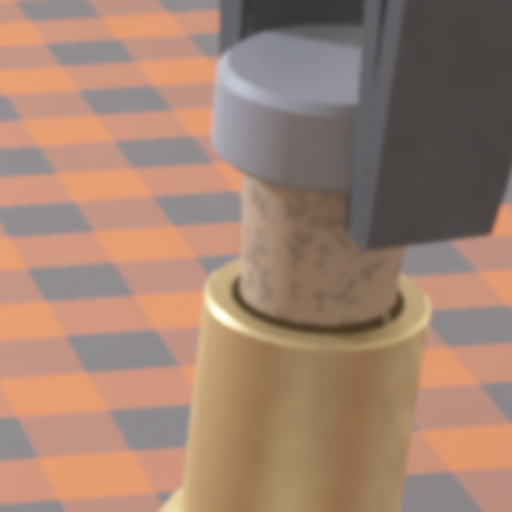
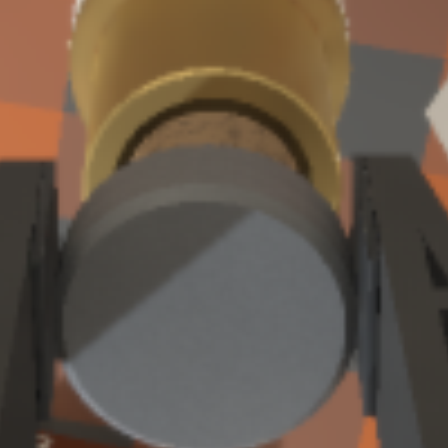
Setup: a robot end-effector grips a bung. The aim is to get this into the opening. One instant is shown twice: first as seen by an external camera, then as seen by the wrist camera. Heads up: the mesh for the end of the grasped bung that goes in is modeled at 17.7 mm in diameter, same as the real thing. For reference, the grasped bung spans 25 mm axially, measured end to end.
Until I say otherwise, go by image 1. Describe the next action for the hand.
It's lined up and straight, so guide it straight in.
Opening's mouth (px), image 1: (317, 296)
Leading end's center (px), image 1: (318, 292)
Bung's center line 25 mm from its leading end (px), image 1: (341, 66)
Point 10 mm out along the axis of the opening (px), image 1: (329, 209)
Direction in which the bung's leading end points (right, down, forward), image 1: [0.03, 0.85, 0.52]
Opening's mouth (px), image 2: (212, 191)
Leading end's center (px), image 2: (212, 193)
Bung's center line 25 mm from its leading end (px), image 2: (203, 327)
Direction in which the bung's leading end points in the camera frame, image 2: [0.04, -0.50, 0.87]
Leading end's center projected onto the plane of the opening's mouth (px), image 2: (212, 191)
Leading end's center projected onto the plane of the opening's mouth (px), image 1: (317, 296)
